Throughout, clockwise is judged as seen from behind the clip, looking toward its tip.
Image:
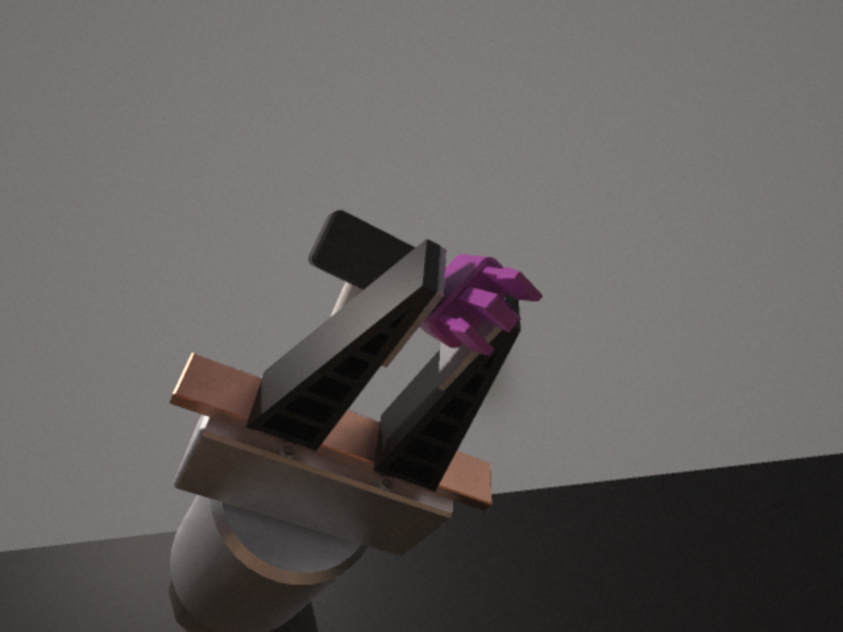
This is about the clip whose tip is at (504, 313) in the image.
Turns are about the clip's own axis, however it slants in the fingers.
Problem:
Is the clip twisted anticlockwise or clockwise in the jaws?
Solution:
Anticlockwise
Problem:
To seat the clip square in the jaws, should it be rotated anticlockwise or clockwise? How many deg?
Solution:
Clockwise, 20°
